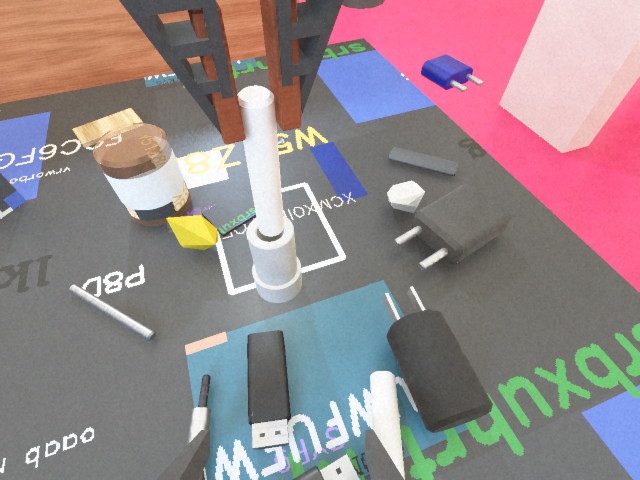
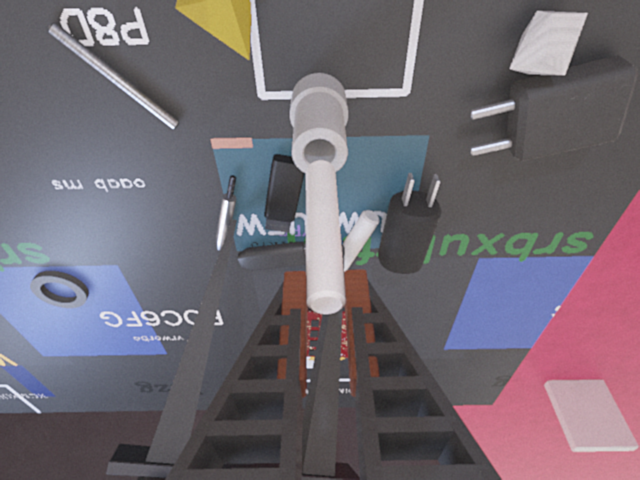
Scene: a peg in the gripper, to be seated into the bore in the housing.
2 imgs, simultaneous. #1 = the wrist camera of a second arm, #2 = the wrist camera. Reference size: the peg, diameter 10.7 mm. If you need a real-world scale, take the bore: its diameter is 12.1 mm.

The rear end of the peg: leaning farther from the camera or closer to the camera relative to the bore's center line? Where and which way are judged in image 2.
farther

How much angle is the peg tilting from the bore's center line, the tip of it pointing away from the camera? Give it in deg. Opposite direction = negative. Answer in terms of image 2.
-3

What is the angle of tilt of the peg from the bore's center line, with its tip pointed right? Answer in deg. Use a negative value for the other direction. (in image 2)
-1

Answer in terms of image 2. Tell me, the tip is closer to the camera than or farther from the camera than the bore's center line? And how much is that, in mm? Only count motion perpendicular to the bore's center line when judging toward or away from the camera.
farther, 3.6 mm

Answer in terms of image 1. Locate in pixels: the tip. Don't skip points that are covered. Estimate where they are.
(271, 227)

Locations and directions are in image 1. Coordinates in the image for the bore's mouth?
(270, 230)

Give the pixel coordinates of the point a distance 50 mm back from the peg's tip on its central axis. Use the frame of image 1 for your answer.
(258, 124)

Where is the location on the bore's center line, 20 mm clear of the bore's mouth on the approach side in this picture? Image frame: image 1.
(264, 197)

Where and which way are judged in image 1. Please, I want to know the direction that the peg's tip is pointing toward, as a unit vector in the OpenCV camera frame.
[-0.02, 0.57, 0.82]

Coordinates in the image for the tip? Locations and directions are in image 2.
(320, 170)

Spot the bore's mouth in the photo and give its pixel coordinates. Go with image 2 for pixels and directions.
(319, 154)

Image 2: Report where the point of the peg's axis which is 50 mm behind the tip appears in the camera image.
(325, 277)

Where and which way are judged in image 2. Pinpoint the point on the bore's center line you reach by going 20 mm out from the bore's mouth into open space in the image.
(320, 186)

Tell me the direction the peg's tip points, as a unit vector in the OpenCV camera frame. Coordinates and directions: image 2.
[-0.02, -0.75, 0.66]

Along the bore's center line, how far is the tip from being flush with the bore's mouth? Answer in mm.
5.4 mm

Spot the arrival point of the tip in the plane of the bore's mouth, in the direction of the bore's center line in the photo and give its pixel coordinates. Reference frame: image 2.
(320, 162)

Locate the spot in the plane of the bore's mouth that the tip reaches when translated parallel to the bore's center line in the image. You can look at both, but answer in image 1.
(272, 236)

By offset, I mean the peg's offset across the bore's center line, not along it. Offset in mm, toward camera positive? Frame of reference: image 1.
3.6 mm
